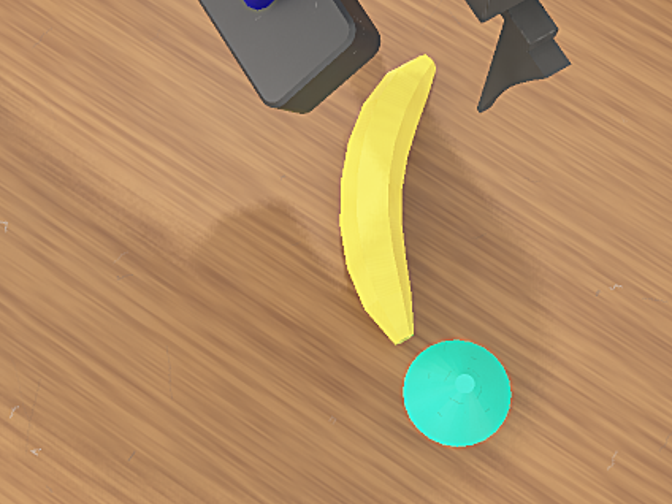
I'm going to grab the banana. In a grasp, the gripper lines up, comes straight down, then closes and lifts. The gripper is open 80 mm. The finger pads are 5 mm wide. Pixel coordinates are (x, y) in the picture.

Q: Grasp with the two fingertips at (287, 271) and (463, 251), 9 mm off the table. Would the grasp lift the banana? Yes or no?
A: Yes
